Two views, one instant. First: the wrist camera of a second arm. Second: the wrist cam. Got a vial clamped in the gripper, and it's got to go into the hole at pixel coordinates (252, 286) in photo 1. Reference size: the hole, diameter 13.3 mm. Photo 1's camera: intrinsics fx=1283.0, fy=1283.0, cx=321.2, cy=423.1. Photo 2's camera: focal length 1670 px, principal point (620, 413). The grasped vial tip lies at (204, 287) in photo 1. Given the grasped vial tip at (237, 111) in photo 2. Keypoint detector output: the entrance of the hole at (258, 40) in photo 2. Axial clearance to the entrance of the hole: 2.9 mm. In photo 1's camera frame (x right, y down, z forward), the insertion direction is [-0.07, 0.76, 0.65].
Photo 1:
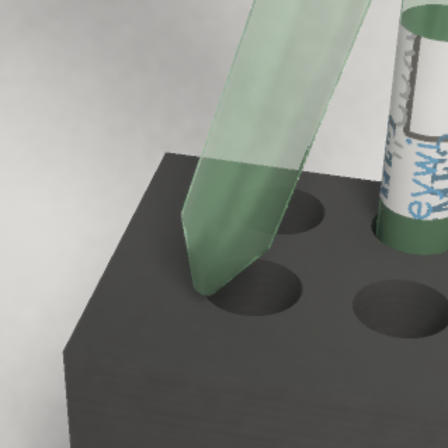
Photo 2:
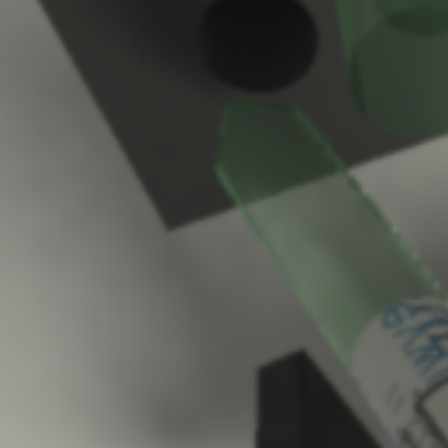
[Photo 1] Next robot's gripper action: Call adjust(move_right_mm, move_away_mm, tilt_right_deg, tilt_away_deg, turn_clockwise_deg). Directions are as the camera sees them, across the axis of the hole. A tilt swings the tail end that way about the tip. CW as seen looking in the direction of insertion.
adjust(6.2, 4.7, -15, 7, 0)
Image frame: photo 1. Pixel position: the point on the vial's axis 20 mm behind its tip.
(250, 164)
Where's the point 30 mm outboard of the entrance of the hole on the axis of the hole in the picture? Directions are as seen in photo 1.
(260, 74)
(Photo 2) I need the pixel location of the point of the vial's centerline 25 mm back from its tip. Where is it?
(313, 217)
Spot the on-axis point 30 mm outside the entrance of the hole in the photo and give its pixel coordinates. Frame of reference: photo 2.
(269, 183)
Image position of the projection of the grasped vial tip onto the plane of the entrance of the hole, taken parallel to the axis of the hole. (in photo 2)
(236, 98)
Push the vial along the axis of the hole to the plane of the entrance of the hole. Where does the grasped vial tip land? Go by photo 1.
(204, 305)
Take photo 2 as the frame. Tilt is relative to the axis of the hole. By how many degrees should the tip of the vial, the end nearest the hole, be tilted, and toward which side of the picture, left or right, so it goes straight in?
17° to the right
